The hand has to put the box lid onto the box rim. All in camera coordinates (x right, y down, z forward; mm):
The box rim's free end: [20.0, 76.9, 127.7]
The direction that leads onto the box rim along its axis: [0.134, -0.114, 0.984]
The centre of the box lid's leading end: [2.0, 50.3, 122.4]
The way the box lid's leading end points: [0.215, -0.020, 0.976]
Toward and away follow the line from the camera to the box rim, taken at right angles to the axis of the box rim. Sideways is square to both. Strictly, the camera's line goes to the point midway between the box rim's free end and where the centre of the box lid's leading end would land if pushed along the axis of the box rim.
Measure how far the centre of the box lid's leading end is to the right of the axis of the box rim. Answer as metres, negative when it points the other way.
-0.0192

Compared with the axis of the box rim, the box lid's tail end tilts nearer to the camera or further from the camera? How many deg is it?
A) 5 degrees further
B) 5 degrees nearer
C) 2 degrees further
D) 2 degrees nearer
B

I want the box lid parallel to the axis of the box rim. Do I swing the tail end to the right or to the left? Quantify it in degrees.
right, 5 degrees

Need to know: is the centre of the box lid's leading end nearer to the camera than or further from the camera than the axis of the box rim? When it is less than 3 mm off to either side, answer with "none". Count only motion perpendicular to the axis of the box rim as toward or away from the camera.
nearer
